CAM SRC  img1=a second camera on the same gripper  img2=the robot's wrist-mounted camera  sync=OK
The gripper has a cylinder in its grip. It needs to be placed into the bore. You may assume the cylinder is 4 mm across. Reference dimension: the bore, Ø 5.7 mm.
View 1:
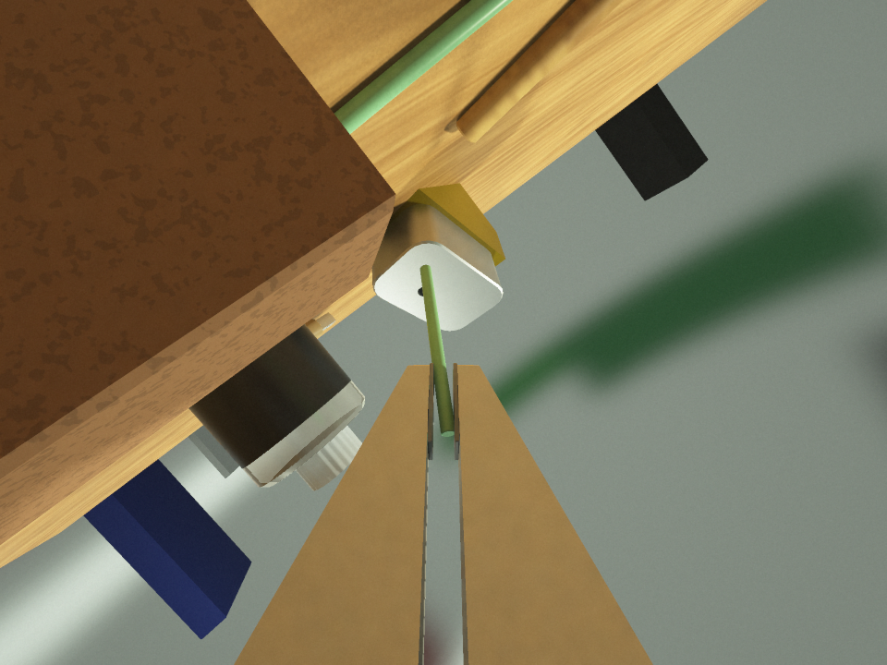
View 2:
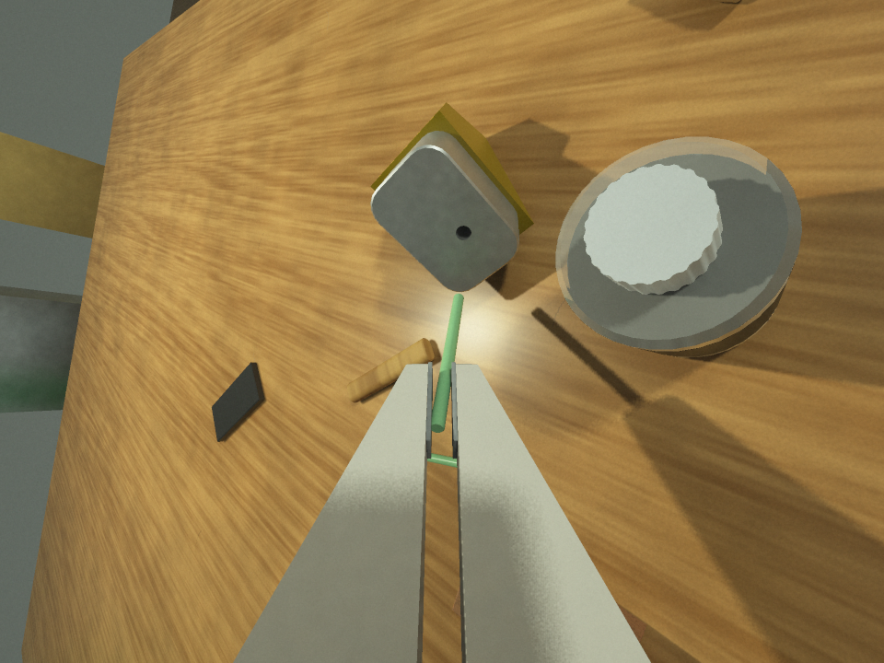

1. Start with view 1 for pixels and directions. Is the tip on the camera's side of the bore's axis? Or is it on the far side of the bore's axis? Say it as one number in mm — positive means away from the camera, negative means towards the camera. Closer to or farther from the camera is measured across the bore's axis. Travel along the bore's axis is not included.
-21.9

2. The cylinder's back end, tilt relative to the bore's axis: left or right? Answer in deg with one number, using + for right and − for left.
-1

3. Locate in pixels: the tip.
[425, 268]

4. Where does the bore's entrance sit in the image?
[424, 291]

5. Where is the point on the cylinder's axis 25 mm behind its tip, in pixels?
[433, 322]

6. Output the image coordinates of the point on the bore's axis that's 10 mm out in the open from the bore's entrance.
[426, 309]

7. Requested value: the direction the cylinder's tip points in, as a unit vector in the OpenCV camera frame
[-0.12, -0.79, 0.60]

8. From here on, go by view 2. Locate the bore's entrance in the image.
[463, 233]

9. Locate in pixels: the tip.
[458, 297]

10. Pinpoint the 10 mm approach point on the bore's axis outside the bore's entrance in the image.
[461, 244]

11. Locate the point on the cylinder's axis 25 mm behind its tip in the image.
[452, 338]

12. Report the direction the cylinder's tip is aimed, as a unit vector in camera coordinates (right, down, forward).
[0.12, -0.61, 0.79]

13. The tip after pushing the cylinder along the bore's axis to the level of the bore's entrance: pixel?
[461, 284]

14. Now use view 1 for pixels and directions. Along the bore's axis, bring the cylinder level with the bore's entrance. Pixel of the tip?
[422, 250]

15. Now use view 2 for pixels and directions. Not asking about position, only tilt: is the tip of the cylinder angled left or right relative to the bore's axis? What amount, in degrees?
1° left
